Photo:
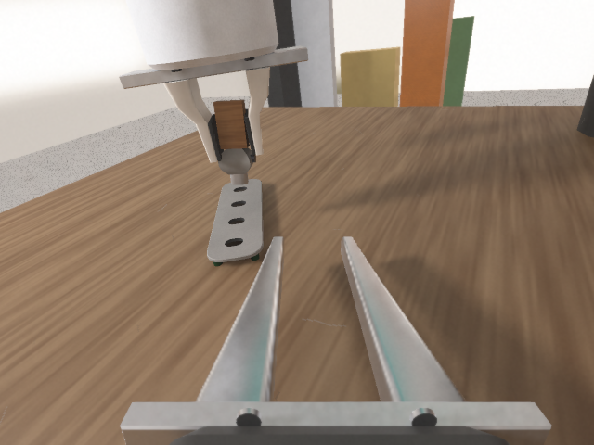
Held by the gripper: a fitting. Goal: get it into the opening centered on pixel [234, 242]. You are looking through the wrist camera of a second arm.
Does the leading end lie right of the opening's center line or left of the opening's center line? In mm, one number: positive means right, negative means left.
+11.7
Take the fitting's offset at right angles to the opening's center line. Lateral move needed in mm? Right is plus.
-11.7 mm
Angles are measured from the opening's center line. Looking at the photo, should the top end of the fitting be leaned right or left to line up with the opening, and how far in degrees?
Left, 5°
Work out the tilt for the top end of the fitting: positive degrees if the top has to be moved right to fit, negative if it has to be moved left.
-5°
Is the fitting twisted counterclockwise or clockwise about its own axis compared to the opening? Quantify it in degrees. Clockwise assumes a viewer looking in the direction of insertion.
10 degrees clockwise
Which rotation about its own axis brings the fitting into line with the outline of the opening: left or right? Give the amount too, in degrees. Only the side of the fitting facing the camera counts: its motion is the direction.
10 degrees right
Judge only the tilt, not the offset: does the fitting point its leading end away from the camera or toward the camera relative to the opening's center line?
Toward
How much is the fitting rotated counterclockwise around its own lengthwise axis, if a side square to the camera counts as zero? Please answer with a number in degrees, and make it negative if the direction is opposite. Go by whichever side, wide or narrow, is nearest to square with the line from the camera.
-16
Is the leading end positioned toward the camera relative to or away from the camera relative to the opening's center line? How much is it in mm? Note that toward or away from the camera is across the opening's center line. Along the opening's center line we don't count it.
24.5 mm away
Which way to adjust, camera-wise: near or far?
Near.
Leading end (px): [240, 183]
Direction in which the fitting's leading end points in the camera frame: [0.05, 0.90, 0.44]
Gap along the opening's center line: 24.9 mm
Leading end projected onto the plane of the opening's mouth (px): [247, 217]
